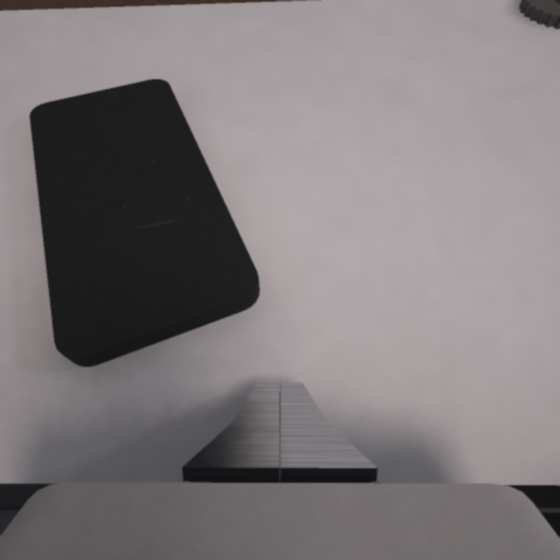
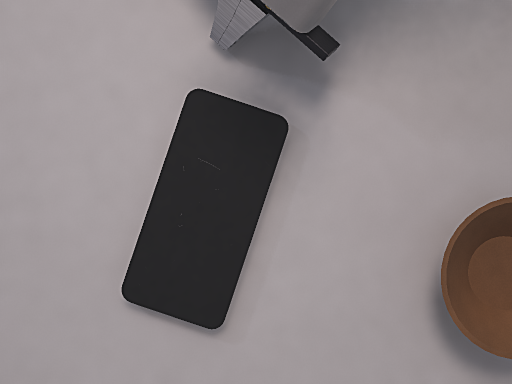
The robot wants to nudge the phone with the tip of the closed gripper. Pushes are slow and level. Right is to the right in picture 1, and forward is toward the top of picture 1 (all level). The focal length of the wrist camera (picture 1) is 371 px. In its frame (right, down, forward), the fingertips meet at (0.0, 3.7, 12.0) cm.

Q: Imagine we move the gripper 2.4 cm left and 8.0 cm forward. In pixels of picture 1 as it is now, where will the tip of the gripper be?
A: (224, 208)

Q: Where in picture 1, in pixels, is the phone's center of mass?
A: (129, 189)

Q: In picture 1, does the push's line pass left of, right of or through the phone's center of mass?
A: Right of it

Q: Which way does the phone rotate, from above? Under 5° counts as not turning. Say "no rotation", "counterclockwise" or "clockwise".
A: counterclockwise
